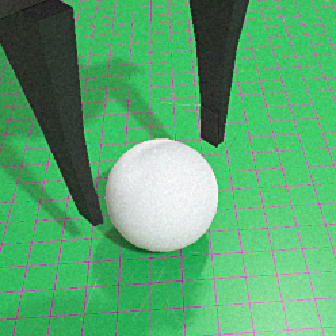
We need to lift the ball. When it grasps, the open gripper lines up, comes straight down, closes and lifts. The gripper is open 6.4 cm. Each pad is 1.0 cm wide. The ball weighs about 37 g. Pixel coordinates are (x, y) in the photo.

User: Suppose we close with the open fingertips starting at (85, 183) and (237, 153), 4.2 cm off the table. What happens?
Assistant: It slips out of the fingers as they lift.
